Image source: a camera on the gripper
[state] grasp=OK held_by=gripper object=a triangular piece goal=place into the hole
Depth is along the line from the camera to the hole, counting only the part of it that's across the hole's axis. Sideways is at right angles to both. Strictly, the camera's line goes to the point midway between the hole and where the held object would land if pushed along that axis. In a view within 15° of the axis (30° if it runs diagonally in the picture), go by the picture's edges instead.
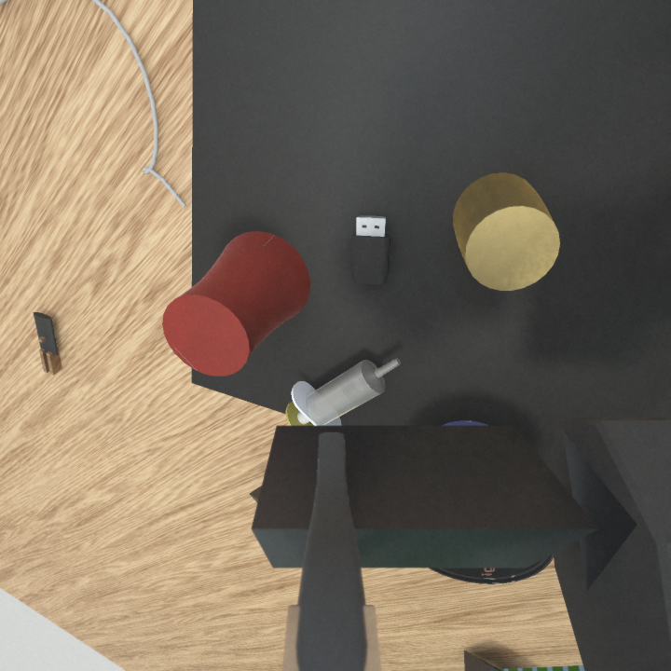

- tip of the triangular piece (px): (540, 503)
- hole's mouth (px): (590, 511)
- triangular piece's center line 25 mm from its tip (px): (454, 503)
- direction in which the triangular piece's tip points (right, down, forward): [1.00, 0.00, 0.00]
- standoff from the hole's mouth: 10.6 mm
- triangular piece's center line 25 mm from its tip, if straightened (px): (451, 500)
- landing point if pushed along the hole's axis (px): (581, 505)
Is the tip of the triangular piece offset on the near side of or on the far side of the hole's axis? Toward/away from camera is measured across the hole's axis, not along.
far side
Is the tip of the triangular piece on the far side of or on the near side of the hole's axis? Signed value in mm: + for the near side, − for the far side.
-6.1
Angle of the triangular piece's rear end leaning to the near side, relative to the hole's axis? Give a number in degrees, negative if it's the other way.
13
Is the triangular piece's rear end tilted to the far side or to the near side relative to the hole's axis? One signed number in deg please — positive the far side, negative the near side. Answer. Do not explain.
-13
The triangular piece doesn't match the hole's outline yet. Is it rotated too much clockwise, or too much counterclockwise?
It's rotated too much clockwise.
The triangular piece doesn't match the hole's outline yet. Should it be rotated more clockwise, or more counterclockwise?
It should be rotated more counterclockwise.
